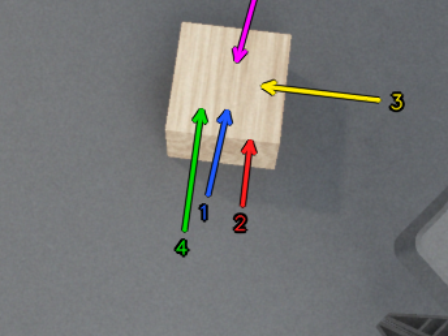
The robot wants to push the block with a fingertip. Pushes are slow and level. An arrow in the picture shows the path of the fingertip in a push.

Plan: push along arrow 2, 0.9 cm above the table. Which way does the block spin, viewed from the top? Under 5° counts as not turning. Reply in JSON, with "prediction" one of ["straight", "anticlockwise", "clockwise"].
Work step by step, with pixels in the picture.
The push goes from (242, 205) to (250, 141).
In the picture, it goes mostly up.
The center of mass is at (228, 96). Projected to the push's height, it's at (228, 103).
The push's line passes right of the center of mass.
Pushing up, right of the center of mass, turns it counterclockwise.
Answer: {"prediction": "anticlockwise"}
